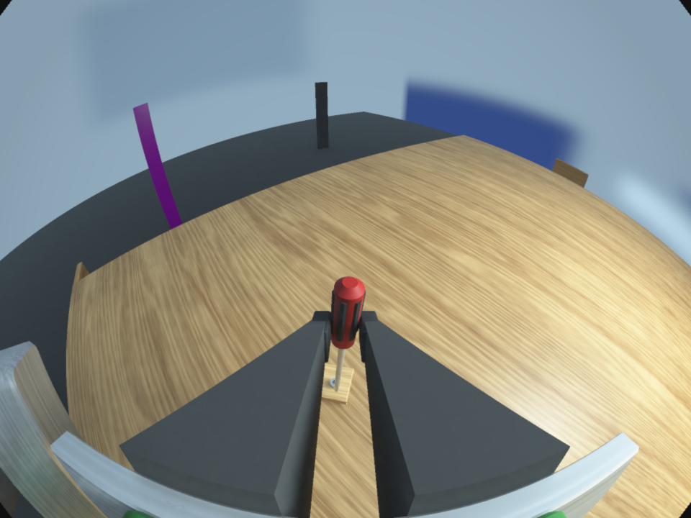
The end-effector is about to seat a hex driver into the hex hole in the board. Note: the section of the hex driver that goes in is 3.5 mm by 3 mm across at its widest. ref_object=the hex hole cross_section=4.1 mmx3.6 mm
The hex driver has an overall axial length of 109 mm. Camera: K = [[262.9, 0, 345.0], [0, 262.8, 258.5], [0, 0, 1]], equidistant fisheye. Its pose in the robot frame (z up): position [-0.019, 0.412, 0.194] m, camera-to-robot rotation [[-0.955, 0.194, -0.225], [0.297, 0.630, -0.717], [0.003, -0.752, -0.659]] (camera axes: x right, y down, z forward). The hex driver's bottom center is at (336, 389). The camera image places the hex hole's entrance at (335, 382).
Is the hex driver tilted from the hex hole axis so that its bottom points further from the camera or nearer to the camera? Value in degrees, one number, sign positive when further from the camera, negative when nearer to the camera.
1.2
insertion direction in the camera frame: [0.00, 0.75, 0.66]

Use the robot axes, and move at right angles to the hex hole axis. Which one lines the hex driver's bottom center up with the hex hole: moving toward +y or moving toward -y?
-y

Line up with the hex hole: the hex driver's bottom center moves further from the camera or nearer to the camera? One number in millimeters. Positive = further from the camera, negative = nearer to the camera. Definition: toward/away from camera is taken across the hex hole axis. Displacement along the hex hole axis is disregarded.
9

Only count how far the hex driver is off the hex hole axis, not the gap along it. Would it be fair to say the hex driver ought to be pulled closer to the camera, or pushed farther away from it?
pushed

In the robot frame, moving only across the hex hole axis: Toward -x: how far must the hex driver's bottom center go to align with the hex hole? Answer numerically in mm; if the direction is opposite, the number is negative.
1
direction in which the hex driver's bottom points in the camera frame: [-0.07, 0.74, 0.67]
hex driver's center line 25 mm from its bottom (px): (338, 376)

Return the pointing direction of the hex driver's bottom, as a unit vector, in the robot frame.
[0.06, -0.03, -1.00]

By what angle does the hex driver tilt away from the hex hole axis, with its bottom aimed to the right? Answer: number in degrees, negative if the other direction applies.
-3.8

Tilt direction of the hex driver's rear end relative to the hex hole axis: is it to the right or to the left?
right
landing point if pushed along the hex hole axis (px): (336, 393)

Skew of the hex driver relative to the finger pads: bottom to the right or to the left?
left
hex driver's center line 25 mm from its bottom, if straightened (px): (335, 375)

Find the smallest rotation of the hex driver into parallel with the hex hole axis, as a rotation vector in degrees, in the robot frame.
[2, 3, 0]

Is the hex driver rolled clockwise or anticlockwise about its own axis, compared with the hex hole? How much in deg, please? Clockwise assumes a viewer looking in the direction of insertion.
Unclear from this view: somewhere between 34.0° clockwise and 20.0° anticlockwise. I'd look again from closer, or from another side.
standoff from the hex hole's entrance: 7 mm
